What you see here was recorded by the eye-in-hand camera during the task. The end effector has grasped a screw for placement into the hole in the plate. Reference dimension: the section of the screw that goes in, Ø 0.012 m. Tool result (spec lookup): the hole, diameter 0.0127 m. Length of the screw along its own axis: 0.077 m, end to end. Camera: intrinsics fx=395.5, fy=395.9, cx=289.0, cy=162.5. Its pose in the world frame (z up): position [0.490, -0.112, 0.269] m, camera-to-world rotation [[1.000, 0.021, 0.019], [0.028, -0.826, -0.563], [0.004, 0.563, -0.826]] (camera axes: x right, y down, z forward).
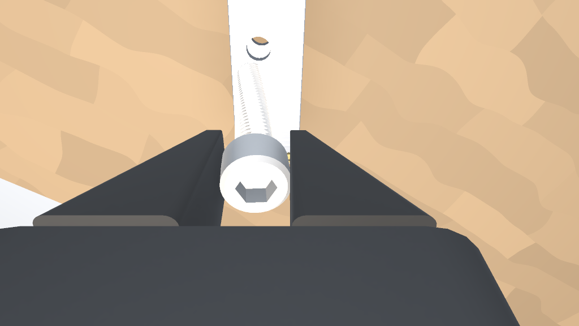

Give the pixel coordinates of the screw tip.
(250, 75)
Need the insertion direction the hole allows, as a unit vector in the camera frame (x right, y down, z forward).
[0.00, -0.56, 0.83]
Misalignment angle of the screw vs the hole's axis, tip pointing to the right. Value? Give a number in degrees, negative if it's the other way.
-5
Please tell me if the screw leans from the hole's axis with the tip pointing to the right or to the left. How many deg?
Left, 5°
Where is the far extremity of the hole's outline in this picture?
(256, 60)
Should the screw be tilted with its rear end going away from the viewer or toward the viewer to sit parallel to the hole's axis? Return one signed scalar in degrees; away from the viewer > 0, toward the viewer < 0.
2
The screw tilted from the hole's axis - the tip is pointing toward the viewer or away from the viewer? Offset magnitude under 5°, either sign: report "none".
none
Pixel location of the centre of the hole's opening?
(258, 48)
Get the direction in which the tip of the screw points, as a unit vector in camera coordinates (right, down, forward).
[-0.10, -0.56, 0.83]
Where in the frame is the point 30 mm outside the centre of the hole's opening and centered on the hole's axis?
(254, 70)
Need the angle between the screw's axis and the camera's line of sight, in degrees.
21°
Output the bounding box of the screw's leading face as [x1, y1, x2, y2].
[237, 62, 264, 88]
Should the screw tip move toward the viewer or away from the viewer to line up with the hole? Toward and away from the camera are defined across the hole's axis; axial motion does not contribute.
Away
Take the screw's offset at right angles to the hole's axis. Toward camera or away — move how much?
3.5 mm away from the camera.
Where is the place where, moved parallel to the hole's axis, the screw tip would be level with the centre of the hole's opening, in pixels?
(257, 41)
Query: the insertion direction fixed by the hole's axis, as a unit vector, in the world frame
[0.00, 0.00, -1.00]
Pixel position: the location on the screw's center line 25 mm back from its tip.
(252, 101)
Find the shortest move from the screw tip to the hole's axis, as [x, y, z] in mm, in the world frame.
[0.3, -3.7, 0.0]
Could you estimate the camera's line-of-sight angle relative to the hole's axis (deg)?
19°
